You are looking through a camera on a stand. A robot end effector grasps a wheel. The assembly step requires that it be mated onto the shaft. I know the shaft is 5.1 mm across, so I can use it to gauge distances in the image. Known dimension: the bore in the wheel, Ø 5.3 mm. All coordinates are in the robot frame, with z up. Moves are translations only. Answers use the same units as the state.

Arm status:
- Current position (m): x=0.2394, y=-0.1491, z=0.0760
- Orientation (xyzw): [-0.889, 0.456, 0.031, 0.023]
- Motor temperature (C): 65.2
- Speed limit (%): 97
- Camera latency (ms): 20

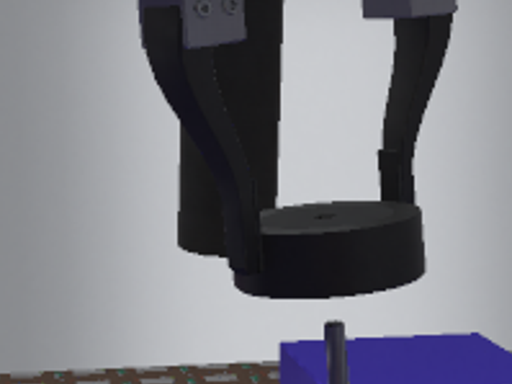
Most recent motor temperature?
65.2 C
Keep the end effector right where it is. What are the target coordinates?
x=0.2394, y=-0.1491, z=0.0760
